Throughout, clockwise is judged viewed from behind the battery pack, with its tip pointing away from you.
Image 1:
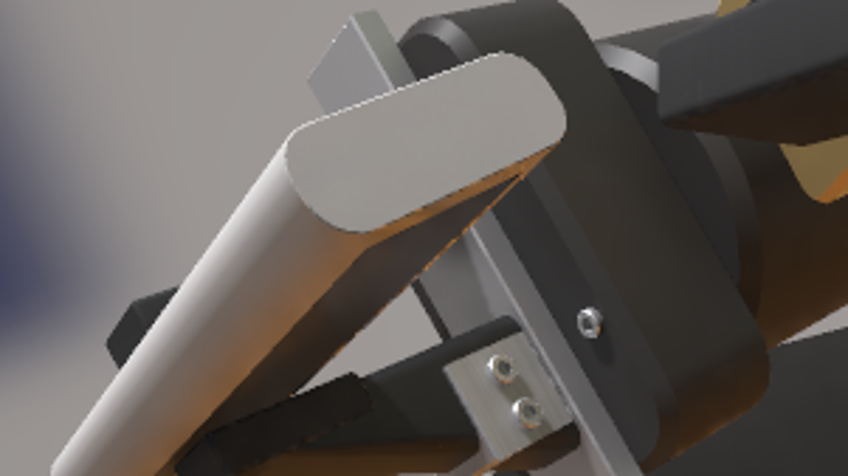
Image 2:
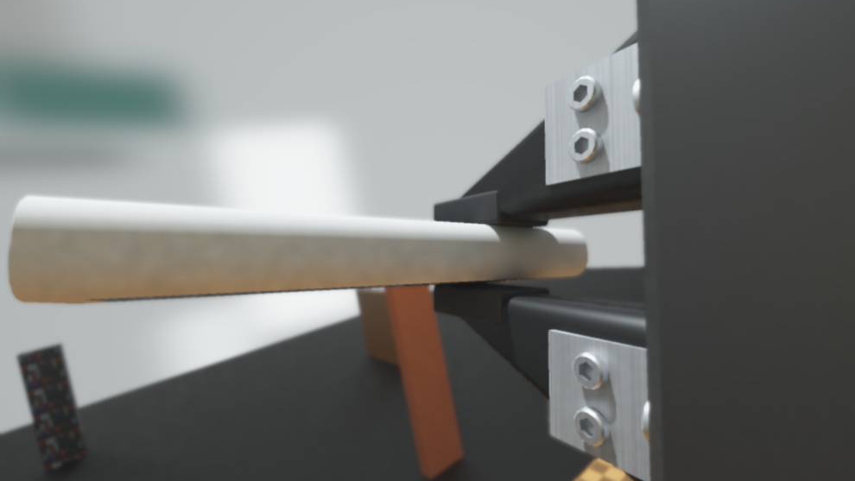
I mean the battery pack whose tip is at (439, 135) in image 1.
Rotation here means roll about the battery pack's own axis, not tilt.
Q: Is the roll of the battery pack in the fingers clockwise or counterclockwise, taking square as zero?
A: Clockwise
